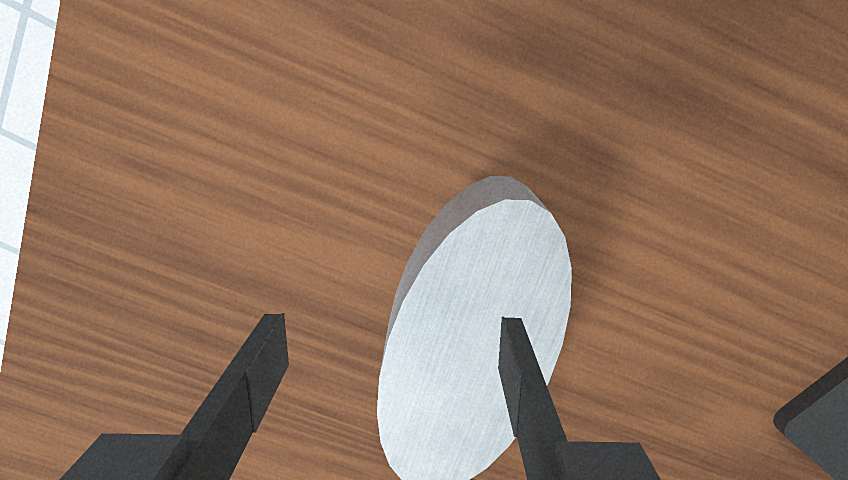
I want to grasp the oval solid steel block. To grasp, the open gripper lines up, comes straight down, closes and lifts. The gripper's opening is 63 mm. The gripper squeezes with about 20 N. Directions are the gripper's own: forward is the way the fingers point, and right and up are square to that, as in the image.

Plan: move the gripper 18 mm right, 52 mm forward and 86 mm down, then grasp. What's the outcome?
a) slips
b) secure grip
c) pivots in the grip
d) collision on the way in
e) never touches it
a
